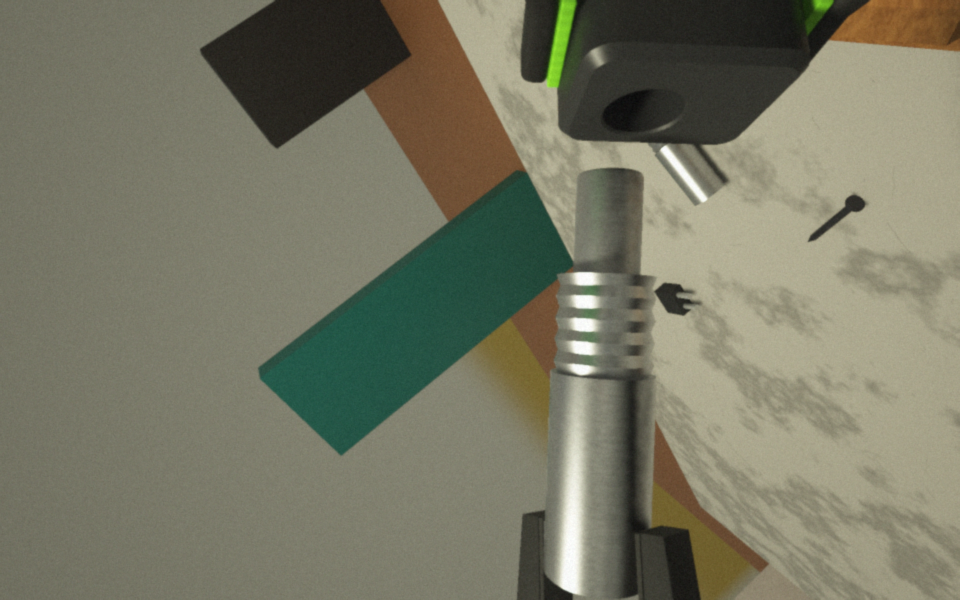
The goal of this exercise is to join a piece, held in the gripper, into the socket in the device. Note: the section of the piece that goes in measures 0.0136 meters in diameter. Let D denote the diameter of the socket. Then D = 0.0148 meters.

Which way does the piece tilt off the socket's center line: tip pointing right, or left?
Right

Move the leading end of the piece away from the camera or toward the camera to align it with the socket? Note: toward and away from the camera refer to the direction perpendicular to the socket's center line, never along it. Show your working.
Tip at (610, 175), socket at (643, 113)
Gap along the axis ≈ 6.5 mm
Pushed straight in, it lands at (608, 146)
Its miss has a component of 27.8 px away from the camera
Scale that way ≈ 2.52 px/mm
Offset = 27.8 / 2.52 = 11.0 mm
So: Toward

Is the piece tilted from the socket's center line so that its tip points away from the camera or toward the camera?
Toward
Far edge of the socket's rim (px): (643, 133)
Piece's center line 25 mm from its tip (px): (605, 295)
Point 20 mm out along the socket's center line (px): (650, 214)
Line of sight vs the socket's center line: 60 degrees
